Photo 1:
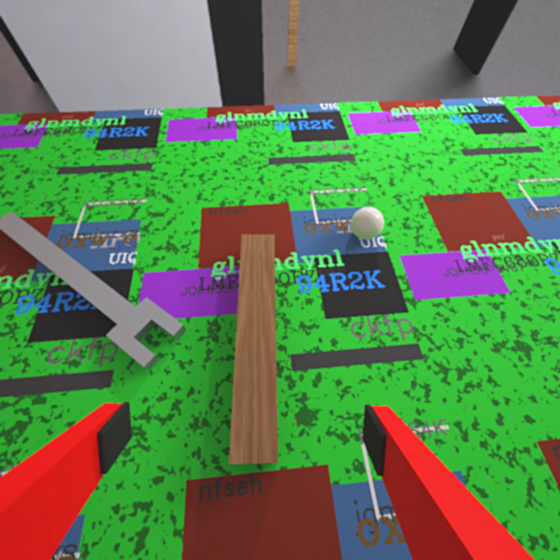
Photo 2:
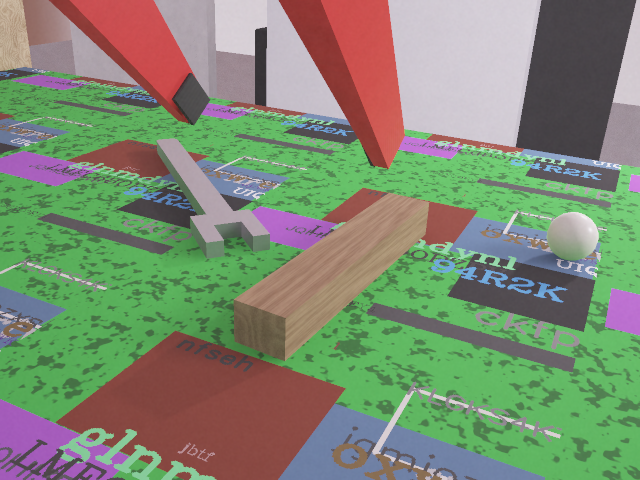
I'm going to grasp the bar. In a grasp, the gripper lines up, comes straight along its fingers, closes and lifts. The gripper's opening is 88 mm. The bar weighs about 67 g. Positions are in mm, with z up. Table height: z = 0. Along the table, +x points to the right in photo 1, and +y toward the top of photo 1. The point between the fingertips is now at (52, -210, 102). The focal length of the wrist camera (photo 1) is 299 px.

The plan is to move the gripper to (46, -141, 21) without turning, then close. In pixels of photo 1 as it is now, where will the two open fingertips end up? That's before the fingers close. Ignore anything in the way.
(192, 328) and (313, 329)

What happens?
It's held firmly, and lifts cleanly.

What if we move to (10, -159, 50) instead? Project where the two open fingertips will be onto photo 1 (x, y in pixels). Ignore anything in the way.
(117, 336) and (261, 338)

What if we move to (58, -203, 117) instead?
(134, 392) and (386, 394)

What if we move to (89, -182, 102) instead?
(234, 348) and (438, 350)

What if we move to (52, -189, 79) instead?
(162, 376) and (344, 378)

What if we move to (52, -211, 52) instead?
(170, 431) and (338, 432)

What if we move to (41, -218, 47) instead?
(148, 448) and (316, 449)

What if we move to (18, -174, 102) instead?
(73, 328) and (274, 331)

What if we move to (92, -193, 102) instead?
(238, 375) and (452, 377)
